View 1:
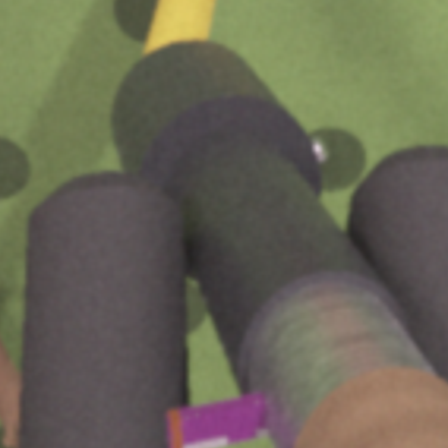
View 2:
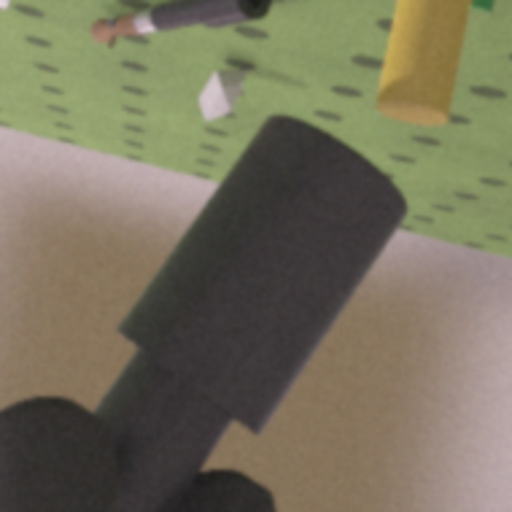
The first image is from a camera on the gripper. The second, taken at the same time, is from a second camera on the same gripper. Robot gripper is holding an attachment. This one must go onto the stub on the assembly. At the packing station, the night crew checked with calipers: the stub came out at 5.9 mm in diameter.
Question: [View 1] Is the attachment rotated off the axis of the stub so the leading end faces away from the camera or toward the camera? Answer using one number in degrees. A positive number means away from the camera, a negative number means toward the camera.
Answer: 19

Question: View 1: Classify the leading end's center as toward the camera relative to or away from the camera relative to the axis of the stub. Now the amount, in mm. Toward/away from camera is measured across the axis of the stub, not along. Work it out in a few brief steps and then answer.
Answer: View 1: leading end at [188, 115], stub at [158, 118]
View 2: leading end at [337, 163], stub at [411, 113]
Let g be the gap along the axis, d the offset away from view 1's camera, and s the offset to the right in view 1
s ≈ 2.6 mm
In view 1 it looks -0.8 mm out along the axis: 0.52 g + 0.85 d - 0.02 s = -0.8
In view 2 it looks 5.1 mm out along the axis: 0.96 g - 0.09 d - 0.25 s = 5.1
Solving: g = 5.6 mm, d = -4.3 mm
=> Toward, 4.3 mm

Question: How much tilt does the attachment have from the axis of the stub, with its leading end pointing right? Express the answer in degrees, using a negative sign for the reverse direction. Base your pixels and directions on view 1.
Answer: -10

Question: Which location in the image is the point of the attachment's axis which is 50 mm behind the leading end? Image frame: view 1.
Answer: [328, 364]

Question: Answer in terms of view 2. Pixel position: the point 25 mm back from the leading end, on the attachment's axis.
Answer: [157, 424]

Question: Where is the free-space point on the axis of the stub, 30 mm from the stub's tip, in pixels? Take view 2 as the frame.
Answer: [334, 487]

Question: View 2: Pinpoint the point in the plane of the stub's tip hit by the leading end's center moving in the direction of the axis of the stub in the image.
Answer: [352, 98]

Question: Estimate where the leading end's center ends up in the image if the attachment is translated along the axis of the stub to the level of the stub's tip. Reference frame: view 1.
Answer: [195, 83]

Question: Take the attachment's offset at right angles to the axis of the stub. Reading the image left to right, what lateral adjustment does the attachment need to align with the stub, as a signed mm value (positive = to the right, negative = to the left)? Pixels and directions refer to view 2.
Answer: +4.9 mm

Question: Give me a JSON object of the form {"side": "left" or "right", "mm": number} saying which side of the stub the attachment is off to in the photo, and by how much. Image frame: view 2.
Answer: {"side": "left", "mm": 4.9}
